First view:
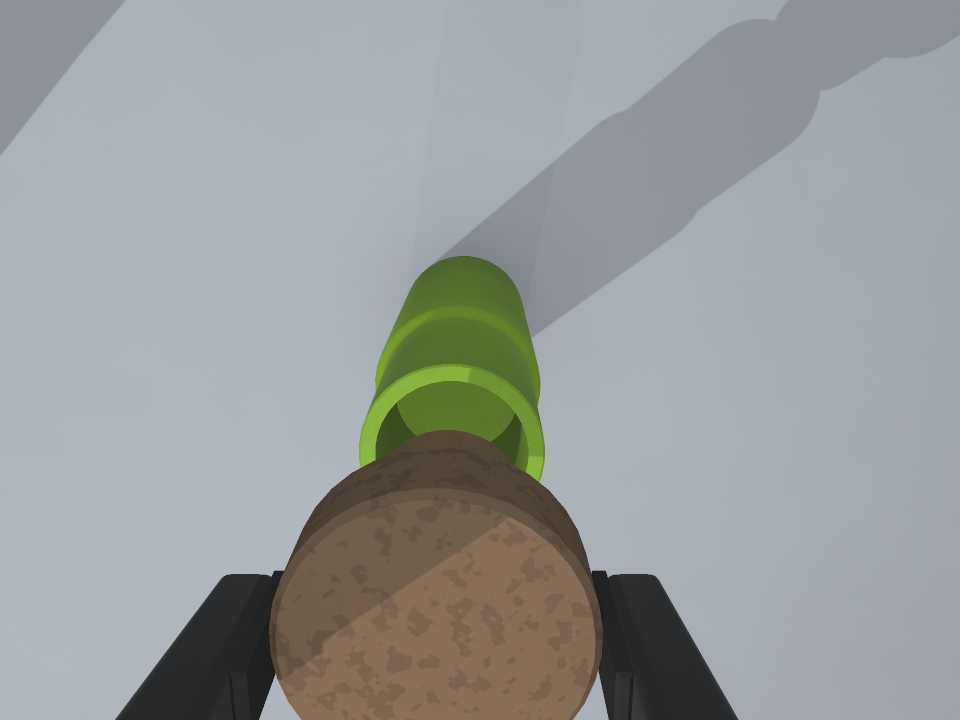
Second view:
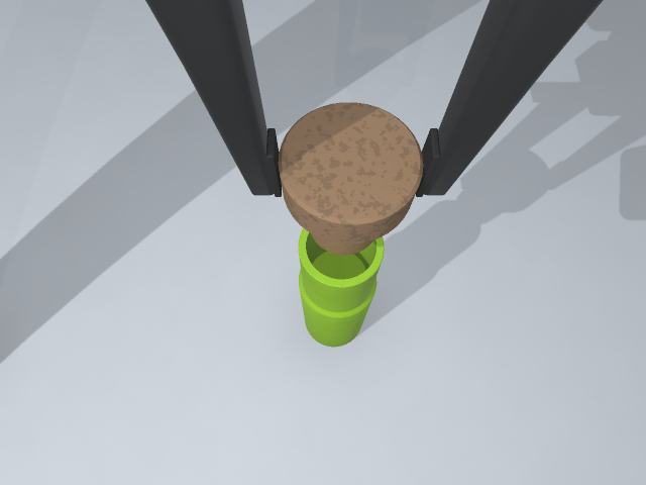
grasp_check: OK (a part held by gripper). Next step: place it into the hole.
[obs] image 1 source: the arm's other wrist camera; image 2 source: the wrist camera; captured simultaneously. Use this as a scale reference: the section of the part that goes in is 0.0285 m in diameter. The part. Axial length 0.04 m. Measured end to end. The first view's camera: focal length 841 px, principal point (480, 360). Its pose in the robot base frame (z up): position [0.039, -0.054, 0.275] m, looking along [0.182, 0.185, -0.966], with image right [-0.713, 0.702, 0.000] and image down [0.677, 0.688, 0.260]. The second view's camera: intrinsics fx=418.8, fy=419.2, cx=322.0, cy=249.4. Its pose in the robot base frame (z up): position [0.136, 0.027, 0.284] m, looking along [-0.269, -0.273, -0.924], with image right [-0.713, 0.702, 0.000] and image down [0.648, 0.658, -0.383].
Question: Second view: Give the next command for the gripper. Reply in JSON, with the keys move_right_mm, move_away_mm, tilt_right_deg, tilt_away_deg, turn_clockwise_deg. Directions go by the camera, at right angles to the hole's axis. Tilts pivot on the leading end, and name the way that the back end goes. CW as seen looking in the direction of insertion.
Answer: {"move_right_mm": 0.0, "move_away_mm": 0.0, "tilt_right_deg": 0, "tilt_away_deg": 0, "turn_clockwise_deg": 0}
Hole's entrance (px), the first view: (451, 454)
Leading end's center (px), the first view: (447, 502)
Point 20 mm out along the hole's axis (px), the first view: (448, 498)
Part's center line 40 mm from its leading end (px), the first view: (435, 646)
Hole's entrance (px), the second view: (341, 245)
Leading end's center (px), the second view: (343, 222)
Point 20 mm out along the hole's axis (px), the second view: (343, 224)
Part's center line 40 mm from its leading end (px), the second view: (350, 157)
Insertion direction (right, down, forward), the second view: [0.00, 0.38, 0.92]
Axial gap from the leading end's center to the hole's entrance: 21.6 mm
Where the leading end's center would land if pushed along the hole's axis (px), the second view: (341, 245)
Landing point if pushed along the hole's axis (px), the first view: (451, 454)

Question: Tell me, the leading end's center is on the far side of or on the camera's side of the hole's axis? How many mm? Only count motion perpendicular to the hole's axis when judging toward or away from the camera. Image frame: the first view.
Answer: 0.0 mm
